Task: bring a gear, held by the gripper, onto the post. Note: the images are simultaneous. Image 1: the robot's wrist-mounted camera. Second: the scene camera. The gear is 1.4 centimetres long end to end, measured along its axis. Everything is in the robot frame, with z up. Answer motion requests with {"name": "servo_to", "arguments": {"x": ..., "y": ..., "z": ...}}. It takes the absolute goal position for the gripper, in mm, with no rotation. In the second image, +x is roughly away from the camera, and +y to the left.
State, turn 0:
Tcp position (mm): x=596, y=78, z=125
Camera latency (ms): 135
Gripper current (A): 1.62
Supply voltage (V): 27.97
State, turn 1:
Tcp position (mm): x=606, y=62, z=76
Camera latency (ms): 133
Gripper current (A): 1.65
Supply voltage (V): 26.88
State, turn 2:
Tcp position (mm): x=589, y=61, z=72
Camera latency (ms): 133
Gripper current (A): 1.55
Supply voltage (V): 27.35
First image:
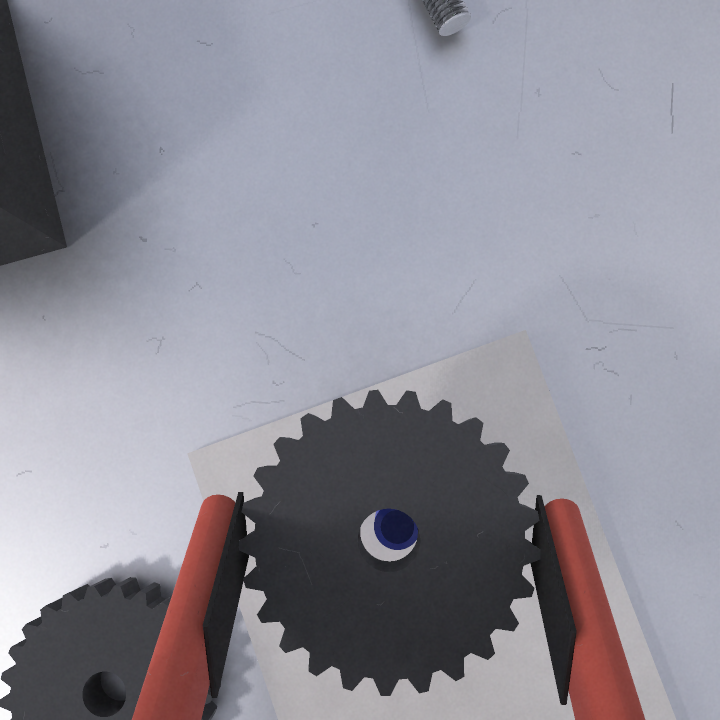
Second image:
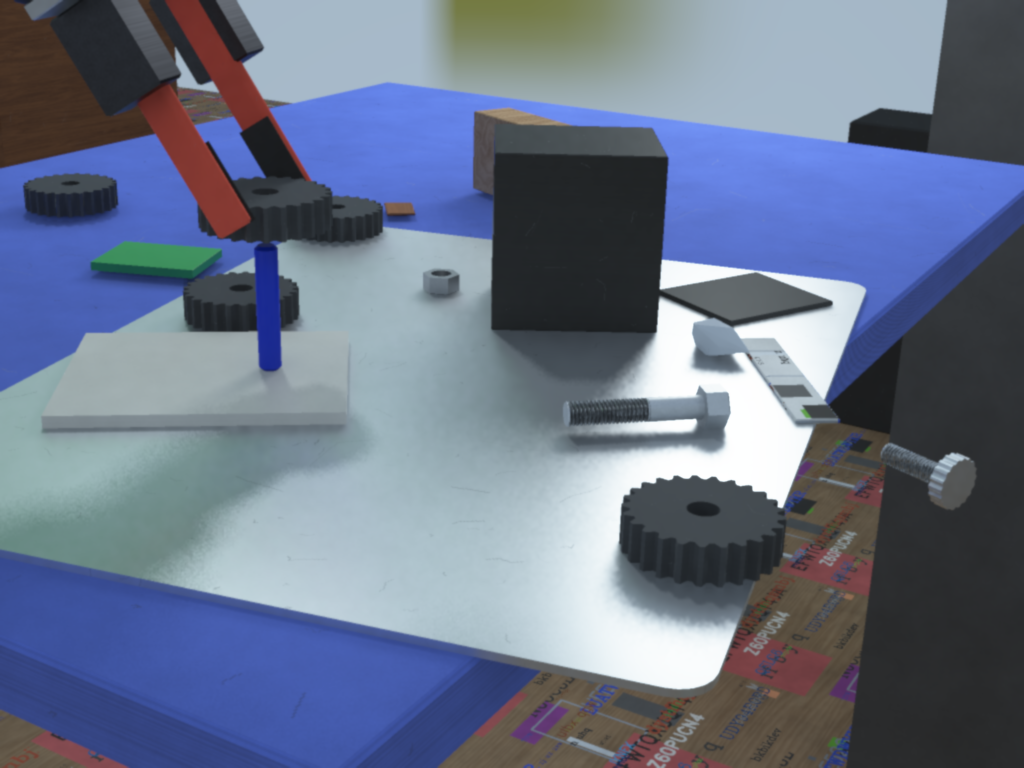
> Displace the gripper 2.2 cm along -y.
{"name": "servo_to", "arguments": {"x": 589, "y": 39, "z": 72}}
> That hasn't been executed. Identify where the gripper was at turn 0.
x=596, y=78, z=125
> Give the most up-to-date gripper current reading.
1.55 A
